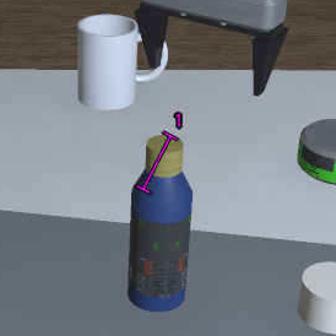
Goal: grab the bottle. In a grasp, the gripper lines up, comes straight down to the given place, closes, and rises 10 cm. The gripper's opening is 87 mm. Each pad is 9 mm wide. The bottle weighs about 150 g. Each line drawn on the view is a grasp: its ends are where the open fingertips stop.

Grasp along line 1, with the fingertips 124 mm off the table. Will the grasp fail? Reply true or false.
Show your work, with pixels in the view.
Open fingertips: (143, 189) and (170, 136)
Way in: clear.
The fingers overlap it by 17 mm from their tips.
Width at the pads: 27 mm
Once gripped, the pads press on it about 5° from head-on.
Weight: about 150 g
Center of mass: (159, 232), 5 mm horizontally from the middle of where it's gripped
The pads can hold that.
Answer: false
